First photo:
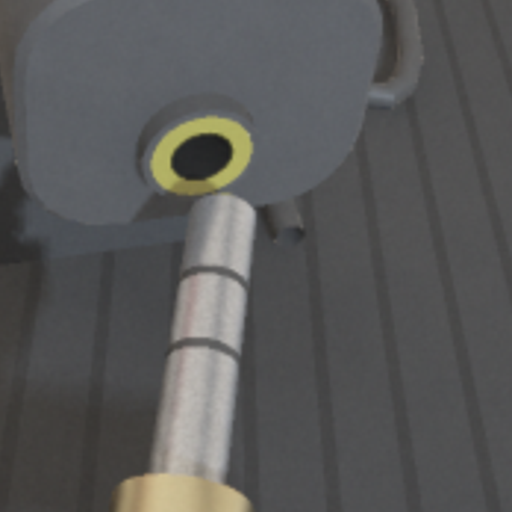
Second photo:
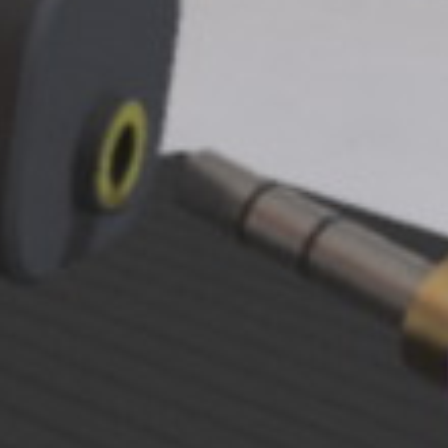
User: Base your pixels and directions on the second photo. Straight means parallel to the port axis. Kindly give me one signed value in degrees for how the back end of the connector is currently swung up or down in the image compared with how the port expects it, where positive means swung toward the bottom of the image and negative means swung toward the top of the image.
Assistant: +12°

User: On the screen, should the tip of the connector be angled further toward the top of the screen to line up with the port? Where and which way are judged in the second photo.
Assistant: No

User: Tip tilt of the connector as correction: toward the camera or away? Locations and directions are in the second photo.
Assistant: As correction, the tip should be tilted 18° toward the camera.

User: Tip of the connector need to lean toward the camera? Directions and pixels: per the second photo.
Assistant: Yes

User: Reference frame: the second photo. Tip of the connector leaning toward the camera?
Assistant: No

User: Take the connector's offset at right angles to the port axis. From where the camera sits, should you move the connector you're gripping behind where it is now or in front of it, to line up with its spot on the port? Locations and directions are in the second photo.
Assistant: In front

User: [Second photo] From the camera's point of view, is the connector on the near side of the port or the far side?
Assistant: The far side.

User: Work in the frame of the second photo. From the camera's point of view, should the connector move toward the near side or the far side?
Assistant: Toward the near side.
